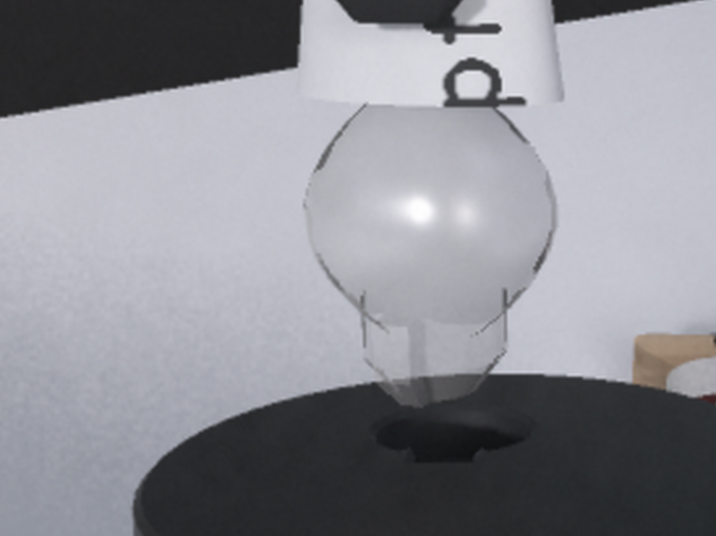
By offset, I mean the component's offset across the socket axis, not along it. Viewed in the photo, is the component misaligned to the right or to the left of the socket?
Left

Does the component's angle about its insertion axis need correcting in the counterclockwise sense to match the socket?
Yes.

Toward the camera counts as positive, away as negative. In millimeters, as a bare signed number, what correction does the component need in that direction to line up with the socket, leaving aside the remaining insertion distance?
-5.7

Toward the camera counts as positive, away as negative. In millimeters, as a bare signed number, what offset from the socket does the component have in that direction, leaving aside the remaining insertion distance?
5.7

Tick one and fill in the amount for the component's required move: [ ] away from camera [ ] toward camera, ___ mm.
Away from camera, 5.7 mm

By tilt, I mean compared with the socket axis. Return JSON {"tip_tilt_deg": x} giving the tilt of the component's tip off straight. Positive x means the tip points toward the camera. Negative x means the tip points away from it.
{"tip_tilt_deg": -7}
